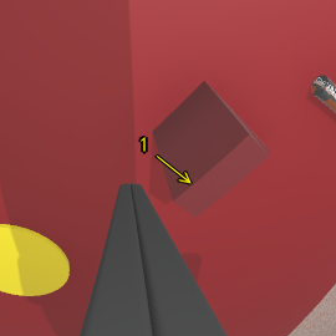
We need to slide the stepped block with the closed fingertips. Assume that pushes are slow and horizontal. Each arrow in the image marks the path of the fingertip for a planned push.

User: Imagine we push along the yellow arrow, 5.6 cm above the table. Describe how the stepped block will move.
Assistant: It slides, and turns counterclockwise by about 20° (seen from above).
